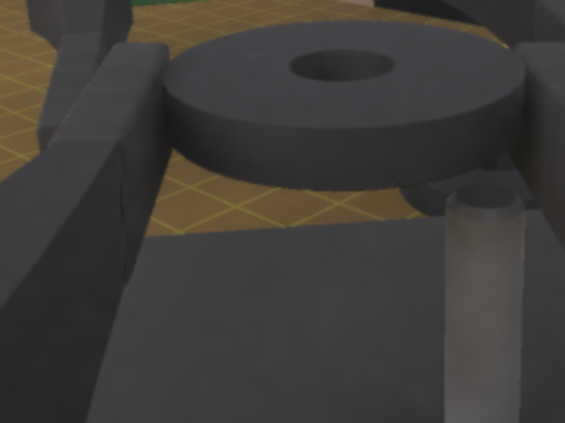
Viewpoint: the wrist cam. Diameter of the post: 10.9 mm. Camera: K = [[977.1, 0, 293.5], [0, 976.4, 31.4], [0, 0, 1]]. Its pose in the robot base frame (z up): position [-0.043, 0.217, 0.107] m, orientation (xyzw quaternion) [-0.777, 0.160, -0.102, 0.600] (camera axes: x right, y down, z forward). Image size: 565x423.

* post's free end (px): [485, 195]
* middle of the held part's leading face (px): [342, 118]
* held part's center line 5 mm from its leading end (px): [342, 84]
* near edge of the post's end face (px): [487, 208]
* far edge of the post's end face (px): [483, 183]
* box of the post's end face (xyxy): [455, 183, 515, 208]
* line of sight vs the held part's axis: 70 degrees
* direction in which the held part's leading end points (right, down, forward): [0.03, 0.97, 0.26]
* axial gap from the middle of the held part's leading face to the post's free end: 11 mm
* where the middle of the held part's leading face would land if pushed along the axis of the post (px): [344, 190]
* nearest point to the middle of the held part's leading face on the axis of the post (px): [486, 122]

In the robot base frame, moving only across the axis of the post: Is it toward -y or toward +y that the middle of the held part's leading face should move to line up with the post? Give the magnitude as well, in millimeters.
10 mm -y

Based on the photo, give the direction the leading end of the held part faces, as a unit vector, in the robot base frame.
[0.00, 0.00, -1.00]

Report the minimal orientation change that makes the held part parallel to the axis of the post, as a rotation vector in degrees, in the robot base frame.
[0, 0, 0]

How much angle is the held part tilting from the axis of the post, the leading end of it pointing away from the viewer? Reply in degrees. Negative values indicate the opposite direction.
0

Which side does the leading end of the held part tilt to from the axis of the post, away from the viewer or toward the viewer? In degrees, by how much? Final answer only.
0 degrees

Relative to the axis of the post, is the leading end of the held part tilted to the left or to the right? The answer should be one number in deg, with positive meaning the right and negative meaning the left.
0

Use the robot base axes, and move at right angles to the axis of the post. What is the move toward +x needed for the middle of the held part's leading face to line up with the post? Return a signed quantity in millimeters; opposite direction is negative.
17
